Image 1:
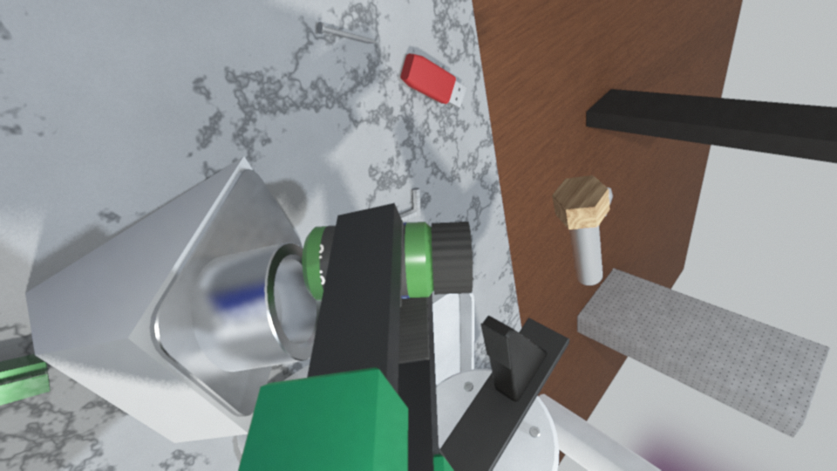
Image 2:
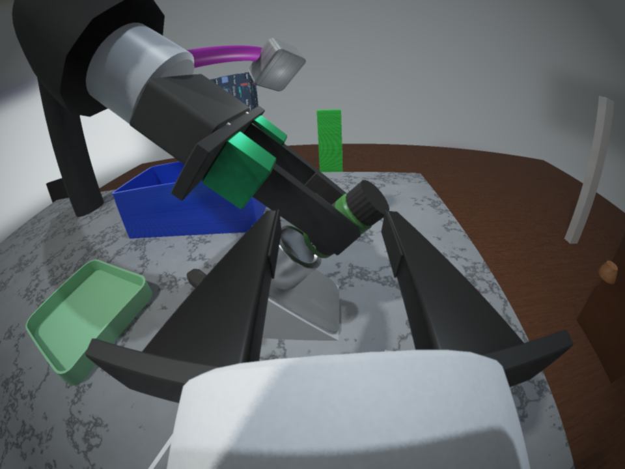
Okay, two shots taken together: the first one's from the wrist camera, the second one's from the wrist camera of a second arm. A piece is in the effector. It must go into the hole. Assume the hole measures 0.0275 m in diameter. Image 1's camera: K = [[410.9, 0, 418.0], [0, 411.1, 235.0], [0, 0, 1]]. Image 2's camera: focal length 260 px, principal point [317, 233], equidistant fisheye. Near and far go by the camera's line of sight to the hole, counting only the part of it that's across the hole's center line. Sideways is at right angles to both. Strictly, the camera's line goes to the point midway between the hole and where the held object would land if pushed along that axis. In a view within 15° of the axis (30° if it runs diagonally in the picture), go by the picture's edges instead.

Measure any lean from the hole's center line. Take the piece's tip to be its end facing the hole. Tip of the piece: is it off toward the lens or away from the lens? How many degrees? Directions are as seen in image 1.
Toward the lens, 8°

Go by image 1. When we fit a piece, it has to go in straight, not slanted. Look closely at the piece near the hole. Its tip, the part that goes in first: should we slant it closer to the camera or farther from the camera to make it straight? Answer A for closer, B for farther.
B

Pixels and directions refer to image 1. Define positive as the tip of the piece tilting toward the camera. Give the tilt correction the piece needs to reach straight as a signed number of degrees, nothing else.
-8

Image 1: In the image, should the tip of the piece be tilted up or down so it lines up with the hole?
down

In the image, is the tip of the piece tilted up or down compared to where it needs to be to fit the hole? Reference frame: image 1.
up

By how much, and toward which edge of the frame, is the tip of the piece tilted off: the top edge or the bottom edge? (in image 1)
9° toward the top edge

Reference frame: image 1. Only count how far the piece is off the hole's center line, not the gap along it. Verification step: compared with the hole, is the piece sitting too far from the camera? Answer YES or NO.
YES

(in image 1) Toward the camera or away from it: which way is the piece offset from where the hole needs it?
Away

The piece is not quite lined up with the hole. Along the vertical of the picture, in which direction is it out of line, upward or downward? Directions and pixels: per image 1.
Upward

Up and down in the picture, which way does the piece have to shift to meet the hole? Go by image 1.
Down
